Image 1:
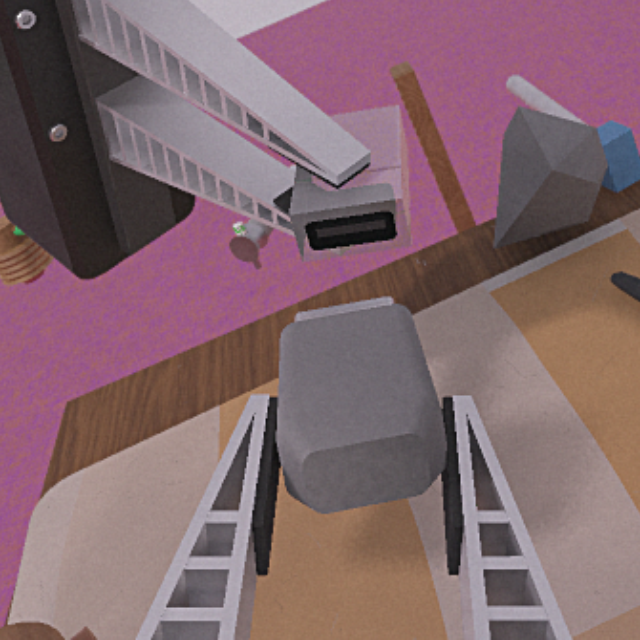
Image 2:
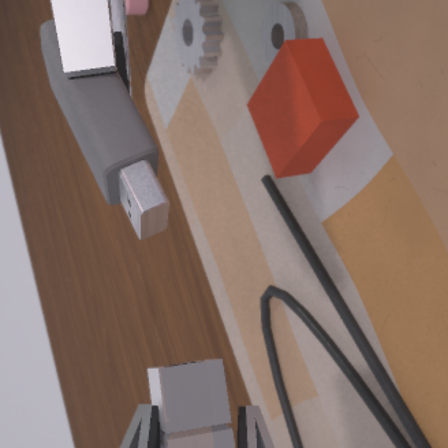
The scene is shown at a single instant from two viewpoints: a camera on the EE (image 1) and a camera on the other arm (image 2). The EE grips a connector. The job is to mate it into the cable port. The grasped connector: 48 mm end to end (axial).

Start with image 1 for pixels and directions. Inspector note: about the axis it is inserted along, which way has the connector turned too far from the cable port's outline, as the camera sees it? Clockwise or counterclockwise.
clockwise
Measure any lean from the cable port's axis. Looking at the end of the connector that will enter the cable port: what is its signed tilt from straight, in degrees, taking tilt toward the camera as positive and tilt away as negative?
-19.0°
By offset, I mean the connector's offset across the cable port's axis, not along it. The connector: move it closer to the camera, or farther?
Farther
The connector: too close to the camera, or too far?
Too close
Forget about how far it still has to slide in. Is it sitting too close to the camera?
Yes
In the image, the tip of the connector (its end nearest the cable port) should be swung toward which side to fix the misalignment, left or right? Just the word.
right
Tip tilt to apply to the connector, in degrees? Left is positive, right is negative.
-4.1°
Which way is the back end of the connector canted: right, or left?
It's canted right.
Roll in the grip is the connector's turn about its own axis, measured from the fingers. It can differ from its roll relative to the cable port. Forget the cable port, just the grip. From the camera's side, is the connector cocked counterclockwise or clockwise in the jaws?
counterclockwise
